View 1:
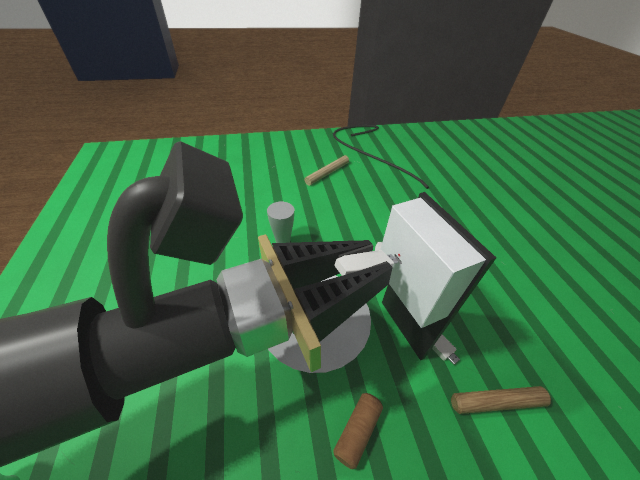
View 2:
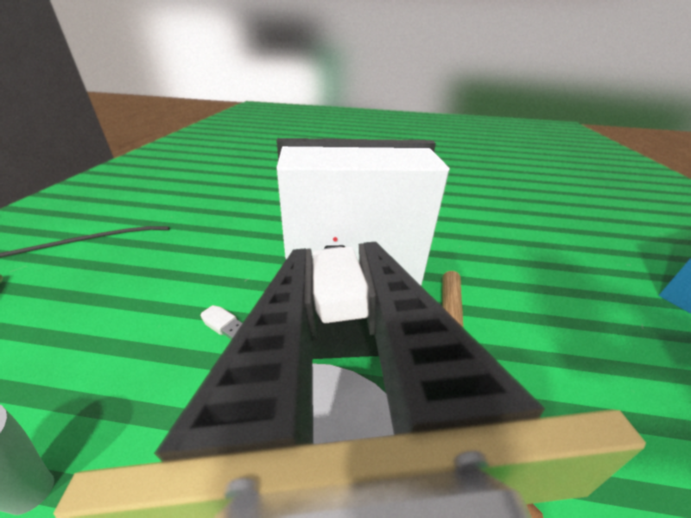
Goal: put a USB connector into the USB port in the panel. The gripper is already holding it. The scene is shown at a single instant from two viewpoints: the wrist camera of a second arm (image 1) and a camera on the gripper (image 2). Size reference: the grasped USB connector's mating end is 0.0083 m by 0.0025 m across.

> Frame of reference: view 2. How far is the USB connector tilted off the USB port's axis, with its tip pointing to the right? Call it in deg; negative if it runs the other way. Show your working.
Tip at [332, 250]
30 mm back along its center line: [339, 286]
If it were straight, that would be at [337, 306]
The difference has a component of 4.0 px to the right
At about 3.34 px/mm, that's 4.0 / 3.34 = 1.2 mm
Its tail end leans asin(1.2 / 30) = 2° that way, so its tip points to the left
Final answer: -2

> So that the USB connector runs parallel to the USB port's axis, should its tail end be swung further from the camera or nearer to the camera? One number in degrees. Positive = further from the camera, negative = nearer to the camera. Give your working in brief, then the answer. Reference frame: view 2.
Tip at [332, 250]
30 mm back along its center line: [339, 286]
If it were straight, that would be at [337, 306]
The difference has a component of 18.1 px nearer to the camera
At about 2.45 px/mm, that's 18.1 / 2.45 = 7.4 mm
Its tail end leans asin(7.4 / 30) = 14° that way, so its tip points further from the camera
Final answer: 14

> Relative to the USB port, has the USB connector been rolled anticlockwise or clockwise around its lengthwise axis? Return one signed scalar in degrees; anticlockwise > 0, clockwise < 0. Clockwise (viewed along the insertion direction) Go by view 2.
6

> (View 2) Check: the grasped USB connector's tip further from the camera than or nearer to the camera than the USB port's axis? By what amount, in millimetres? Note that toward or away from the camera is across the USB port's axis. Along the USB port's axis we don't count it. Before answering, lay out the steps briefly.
View 2: tip at [332, 250], USB port at [335, 248]
View 1: tip at [394, 258], USB port at [398, 259]
Let g be the gap along the axis, d the offset away from view 2's camera, and s the offset to the right in view 2
s ≈ -1.1 mm
In view 2 it looks 0.9 mm out along the axis: 0.57 g + 0.82 d + 0.01 s = 0.9
In view 1 it looks 2.2 mm out along the axis: 0.86 g + 0.41 d - 0.31 s = 2.2
Solving: g = 2.4 mm, d = -0.6 mm
Final answer: 0.6 mm nearer

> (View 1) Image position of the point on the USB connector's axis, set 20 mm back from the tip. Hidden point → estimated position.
[370, 262]

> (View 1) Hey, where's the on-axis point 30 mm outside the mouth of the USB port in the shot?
[359, 272]

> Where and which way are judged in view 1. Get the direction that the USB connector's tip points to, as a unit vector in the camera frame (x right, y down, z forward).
[0.87, -0.10, 0.49]

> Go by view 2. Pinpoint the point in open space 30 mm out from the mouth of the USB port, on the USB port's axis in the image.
[340, 302]

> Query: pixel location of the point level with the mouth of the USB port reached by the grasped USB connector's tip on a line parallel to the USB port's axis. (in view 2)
[332, 246]

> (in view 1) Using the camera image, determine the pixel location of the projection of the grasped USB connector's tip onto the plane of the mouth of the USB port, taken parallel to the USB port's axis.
[397, 257]
